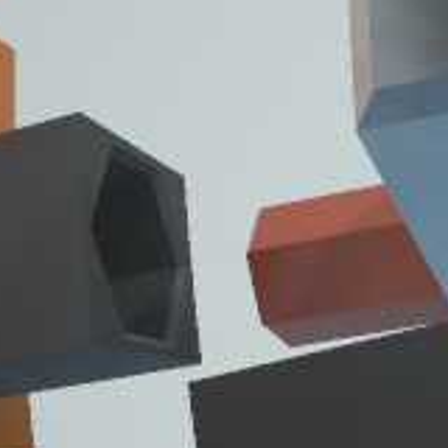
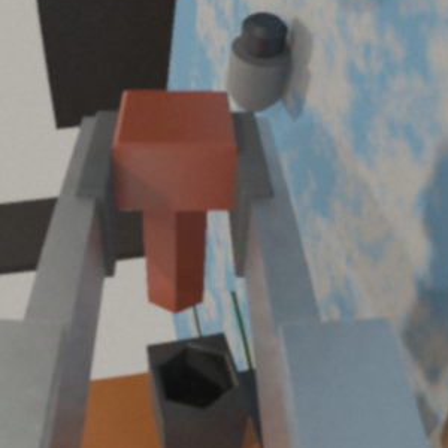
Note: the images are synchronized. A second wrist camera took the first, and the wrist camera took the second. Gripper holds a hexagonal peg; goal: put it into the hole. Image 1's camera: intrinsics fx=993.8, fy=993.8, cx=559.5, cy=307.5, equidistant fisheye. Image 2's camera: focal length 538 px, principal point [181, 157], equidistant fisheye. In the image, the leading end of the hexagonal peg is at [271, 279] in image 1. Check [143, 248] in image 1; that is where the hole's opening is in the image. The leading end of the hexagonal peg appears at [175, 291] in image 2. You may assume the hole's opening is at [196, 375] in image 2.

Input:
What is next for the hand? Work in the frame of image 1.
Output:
Turn the hexagonal peg 12° anticlockwise, as seen from its tail end. Move the hexagonal peg 6.8 mm toward the top of the picture and 28.1 mm nearer to the camera. Then slide it straight in.

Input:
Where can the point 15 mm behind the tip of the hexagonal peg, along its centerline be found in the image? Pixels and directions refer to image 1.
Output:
[373, 260]

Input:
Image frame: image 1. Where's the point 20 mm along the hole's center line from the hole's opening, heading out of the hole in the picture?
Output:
[307, 215]

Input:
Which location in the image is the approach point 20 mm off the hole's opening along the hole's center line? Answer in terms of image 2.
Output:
[197, 333]

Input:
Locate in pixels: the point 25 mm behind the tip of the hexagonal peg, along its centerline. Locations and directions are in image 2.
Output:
[175, 233]

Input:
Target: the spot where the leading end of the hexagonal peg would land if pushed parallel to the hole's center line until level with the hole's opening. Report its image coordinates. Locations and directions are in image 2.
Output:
[175, 303]

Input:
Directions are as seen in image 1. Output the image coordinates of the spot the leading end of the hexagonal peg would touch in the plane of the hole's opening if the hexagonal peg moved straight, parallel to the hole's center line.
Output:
[234, 286]

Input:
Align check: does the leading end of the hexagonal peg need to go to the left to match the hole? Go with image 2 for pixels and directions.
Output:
no

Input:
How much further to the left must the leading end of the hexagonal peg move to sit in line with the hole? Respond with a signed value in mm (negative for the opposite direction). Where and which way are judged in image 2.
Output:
-6.4
